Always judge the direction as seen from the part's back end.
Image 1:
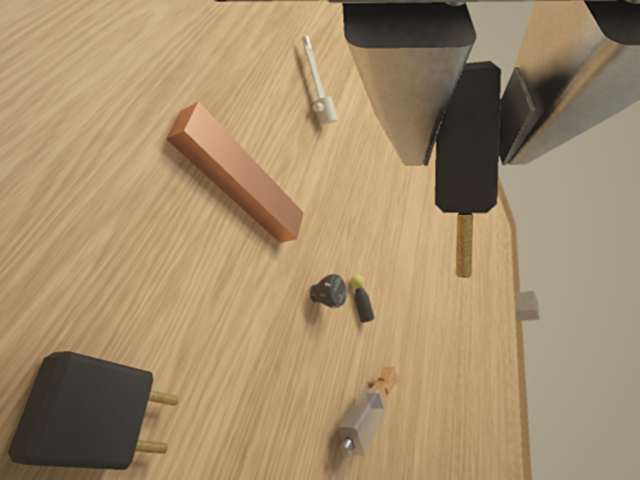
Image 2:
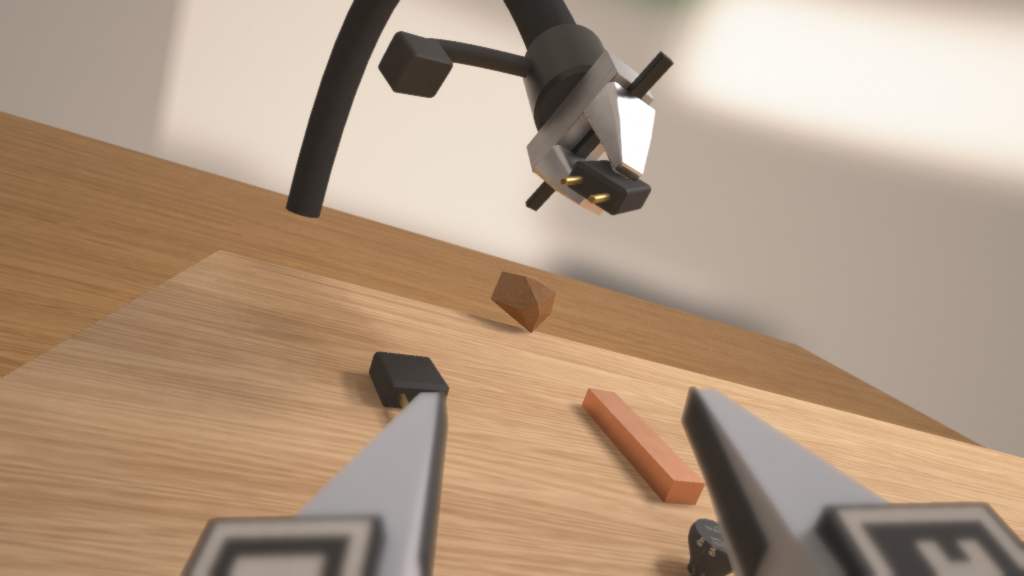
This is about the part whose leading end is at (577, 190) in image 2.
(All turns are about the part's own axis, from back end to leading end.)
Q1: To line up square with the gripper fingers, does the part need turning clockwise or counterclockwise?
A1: Counterclockwise
